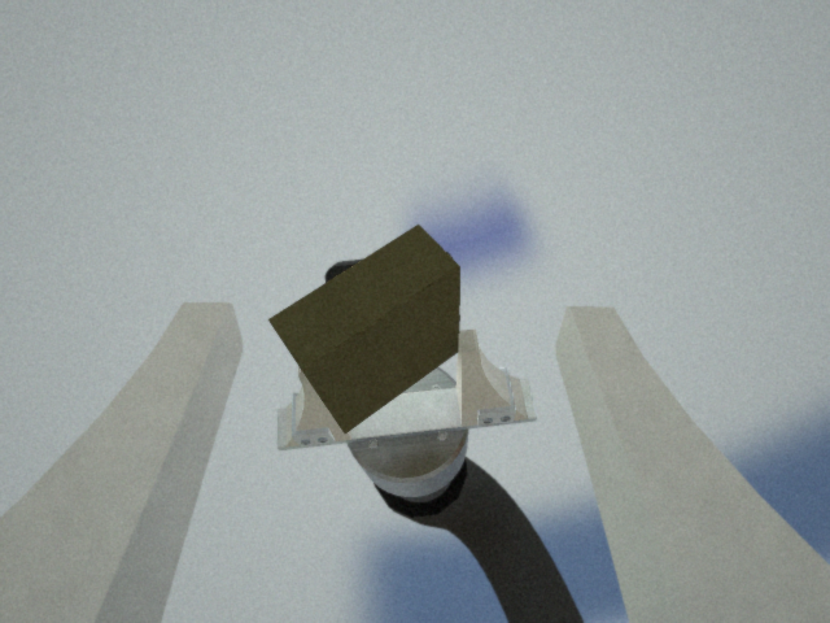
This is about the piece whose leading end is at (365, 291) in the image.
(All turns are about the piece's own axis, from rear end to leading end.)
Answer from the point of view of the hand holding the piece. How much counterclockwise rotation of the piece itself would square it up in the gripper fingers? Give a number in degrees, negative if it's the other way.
31

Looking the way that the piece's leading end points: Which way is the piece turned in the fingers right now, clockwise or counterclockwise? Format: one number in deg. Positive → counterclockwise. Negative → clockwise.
-31

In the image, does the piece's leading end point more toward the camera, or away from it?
toward
